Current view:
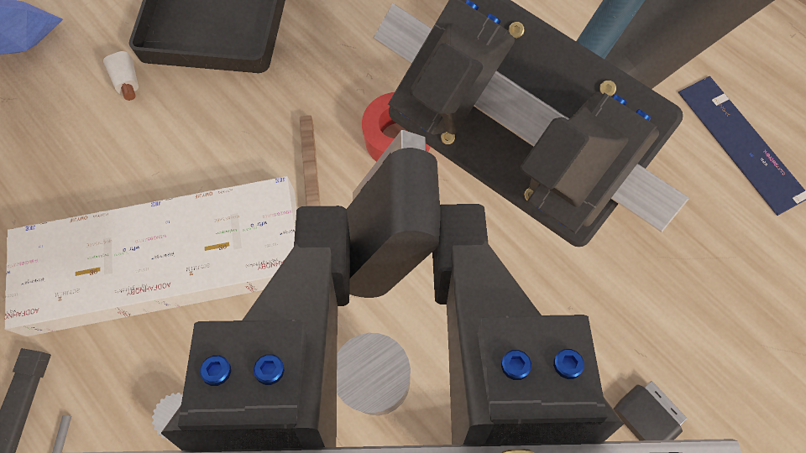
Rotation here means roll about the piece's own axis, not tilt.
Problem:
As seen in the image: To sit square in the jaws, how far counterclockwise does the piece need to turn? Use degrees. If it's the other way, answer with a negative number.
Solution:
27.0

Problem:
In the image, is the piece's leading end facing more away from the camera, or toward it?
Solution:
Away
